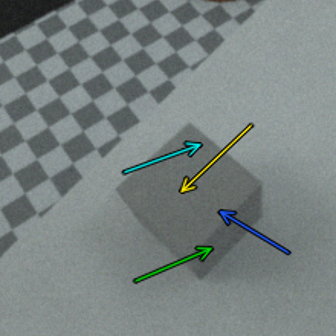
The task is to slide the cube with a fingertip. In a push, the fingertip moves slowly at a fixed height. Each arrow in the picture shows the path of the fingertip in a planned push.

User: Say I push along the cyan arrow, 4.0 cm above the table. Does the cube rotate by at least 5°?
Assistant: Yes

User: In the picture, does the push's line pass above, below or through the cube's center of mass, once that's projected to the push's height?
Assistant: Above it

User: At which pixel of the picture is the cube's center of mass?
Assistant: [195, 204]

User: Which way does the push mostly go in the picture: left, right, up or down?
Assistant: right

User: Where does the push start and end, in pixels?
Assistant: From [124, 172] to [199, 145]
